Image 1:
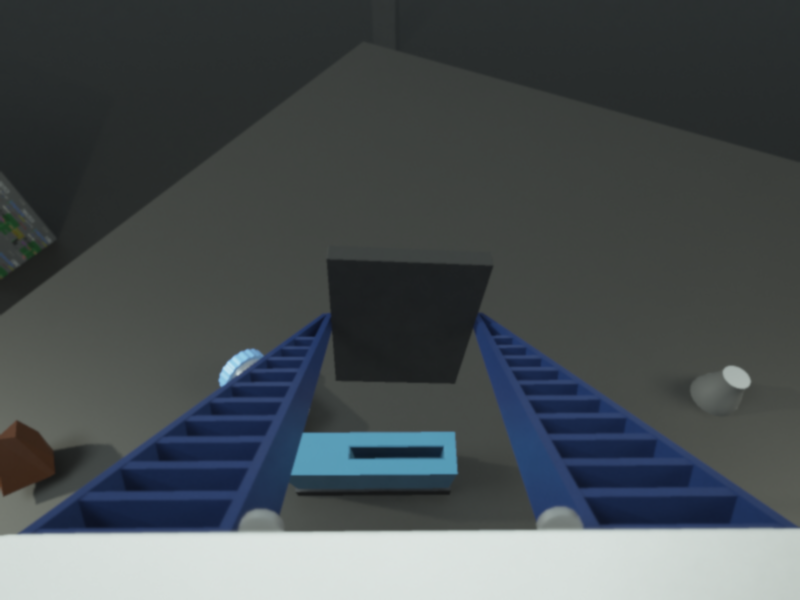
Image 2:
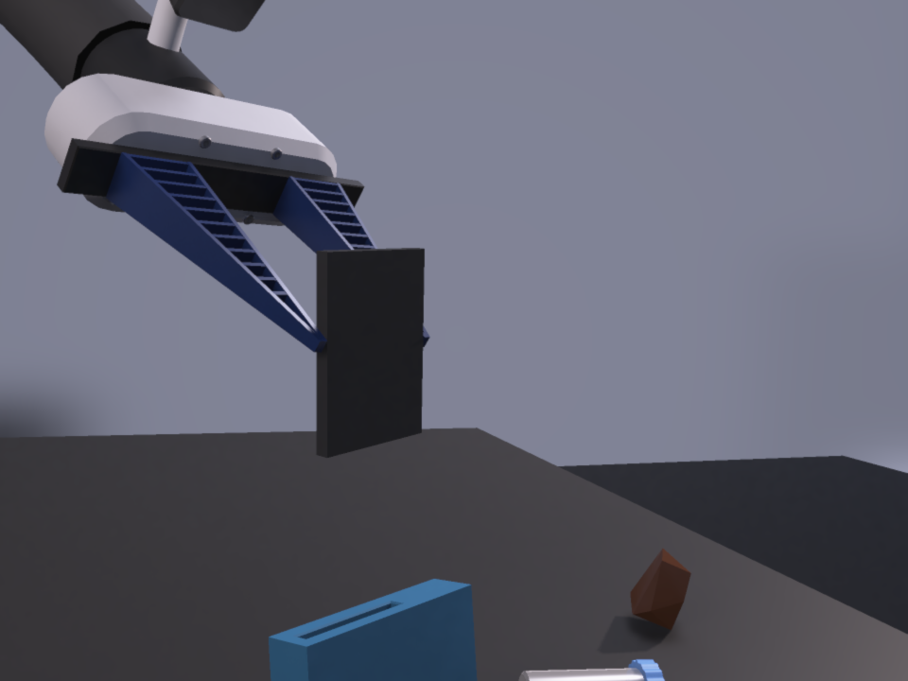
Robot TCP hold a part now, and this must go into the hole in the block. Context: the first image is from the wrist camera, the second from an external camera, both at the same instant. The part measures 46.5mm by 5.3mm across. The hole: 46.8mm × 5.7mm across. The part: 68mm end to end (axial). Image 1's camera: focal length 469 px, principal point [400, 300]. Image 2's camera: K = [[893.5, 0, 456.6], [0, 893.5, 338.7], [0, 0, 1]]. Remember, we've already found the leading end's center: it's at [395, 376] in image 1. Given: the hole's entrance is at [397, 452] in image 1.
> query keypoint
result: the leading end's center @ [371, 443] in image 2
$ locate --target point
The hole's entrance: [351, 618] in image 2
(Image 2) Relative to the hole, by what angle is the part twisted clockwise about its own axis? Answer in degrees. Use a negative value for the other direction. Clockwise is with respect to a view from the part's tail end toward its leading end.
0

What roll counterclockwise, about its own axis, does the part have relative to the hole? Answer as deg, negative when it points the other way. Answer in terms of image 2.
0

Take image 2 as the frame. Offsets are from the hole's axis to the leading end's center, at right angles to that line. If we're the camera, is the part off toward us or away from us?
toward us

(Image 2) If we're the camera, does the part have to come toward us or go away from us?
away from us

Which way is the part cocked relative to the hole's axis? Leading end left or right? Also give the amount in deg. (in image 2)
Left, 4 degrees

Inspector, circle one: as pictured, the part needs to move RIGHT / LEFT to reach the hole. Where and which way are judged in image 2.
Left

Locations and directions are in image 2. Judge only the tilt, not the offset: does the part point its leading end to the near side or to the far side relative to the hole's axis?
Far side

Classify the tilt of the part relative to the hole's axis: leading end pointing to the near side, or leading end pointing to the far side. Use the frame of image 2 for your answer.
Far side
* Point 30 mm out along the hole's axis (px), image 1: [396, 438]
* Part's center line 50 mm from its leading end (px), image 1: [405, 296]
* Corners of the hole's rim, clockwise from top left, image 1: [349, 446], [444, 446], [444, 457], [349, 458]
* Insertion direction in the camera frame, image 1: [0.00, 0.49, 0.87]
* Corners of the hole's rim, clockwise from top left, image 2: [295, 635], [390, 601], [401, 603], [306, 638]
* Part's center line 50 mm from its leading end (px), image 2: [372, 302]
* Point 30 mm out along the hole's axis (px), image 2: [346, 535]
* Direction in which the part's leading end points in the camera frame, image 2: [-0.02, 0.99, 0.15]
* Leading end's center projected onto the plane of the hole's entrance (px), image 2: [382, 625]
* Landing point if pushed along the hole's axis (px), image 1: [396, 420]
